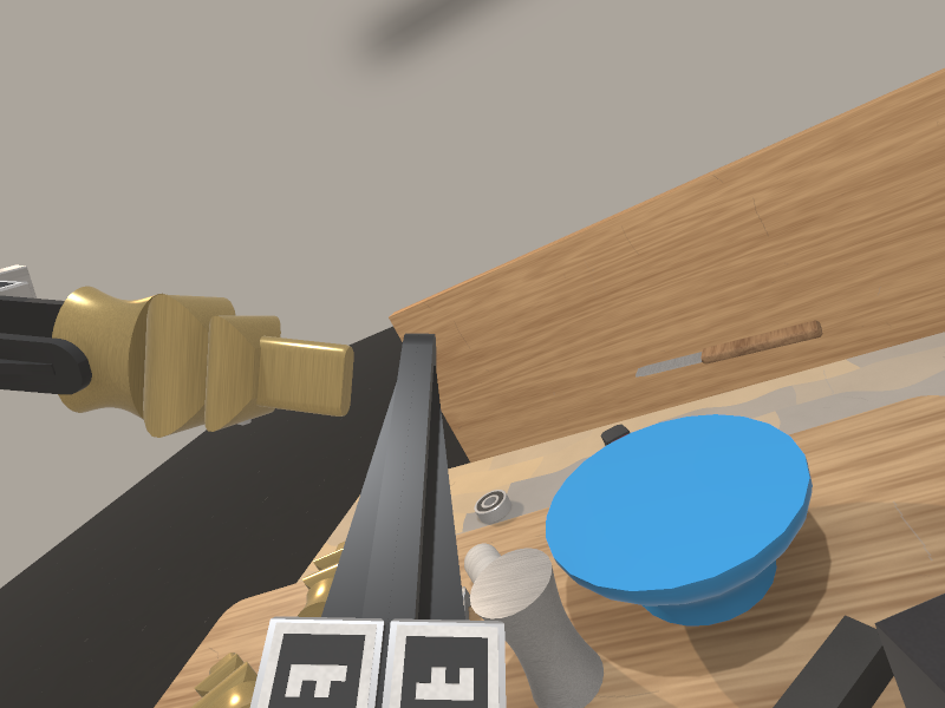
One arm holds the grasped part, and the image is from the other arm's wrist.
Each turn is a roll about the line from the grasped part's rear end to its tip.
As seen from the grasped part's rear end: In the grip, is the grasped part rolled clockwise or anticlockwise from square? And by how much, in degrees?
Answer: 19° anticlockwise
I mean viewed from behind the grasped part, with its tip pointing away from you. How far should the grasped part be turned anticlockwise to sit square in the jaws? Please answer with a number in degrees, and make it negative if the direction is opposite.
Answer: -19
